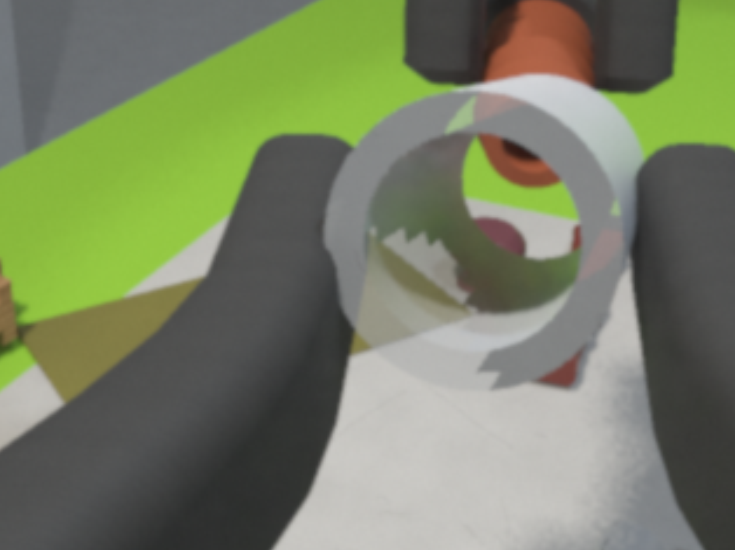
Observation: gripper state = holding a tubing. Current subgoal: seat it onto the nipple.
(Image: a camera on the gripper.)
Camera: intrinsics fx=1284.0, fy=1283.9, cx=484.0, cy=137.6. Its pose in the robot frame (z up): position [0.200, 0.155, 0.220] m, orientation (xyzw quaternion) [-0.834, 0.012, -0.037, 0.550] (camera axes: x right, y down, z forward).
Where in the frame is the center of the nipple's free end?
x=534, y=141

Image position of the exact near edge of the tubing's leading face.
x=547, y=75

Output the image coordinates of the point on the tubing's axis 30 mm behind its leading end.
x=477, y=236

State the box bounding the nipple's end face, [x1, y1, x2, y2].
[483, 93, 586, 188]

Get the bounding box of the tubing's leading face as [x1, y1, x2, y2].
[435, 75, 646, 286]

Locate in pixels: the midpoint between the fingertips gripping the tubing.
x=500, y=210

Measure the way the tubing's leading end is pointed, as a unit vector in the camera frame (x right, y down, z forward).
[0.16, -0.08, 0.98]

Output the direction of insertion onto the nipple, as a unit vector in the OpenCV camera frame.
[0.05, -0.38, 0.92]

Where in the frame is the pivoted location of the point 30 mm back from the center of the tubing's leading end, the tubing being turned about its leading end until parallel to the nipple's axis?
x=532, y=385

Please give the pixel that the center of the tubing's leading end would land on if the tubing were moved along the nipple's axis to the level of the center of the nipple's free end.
x=541, y=116

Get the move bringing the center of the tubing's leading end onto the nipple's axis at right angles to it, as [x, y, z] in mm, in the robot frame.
[-0.5, 0.0, -2.6]

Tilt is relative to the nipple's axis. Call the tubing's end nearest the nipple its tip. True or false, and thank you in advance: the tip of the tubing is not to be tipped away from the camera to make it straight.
True

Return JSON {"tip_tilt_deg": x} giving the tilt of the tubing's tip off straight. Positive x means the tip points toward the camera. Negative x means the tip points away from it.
{"tip_tilt_deg": -18}

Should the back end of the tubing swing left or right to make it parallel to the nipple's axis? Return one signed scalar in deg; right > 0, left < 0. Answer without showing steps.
7

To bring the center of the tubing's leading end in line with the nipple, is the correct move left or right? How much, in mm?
Left, 1 mm

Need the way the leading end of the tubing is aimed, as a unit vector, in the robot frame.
[0.24, 0.92, -0.31]

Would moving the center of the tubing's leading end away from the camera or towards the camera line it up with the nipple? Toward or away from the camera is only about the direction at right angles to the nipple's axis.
Away

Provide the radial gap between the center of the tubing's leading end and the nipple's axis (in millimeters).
3 mm
